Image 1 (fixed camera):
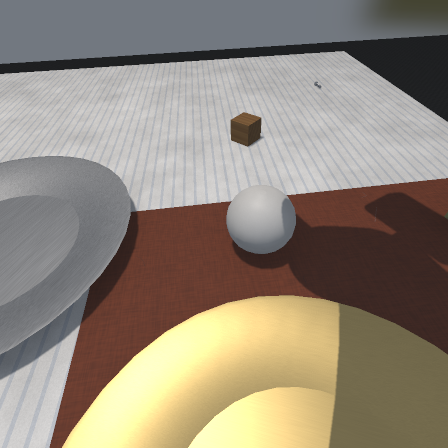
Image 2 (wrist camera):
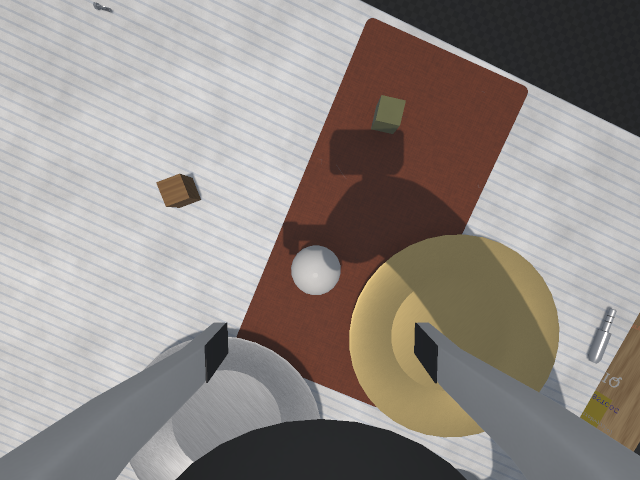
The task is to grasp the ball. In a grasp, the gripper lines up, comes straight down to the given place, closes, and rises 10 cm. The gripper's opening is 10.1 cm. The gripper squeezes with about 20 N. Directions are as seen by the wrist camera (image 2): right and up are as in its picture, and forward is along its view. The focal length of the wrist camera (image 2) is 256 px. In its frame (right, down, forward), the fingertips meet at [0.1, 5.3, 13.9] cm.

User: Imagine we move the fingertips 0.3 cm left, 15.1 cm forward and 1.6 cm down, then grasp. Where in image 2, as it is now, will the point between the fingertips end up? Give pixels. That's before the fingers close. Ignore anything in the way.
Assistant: [318, 300]

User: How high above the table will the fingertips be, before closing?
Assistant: 3.8 cm

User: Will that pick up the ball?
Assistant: No
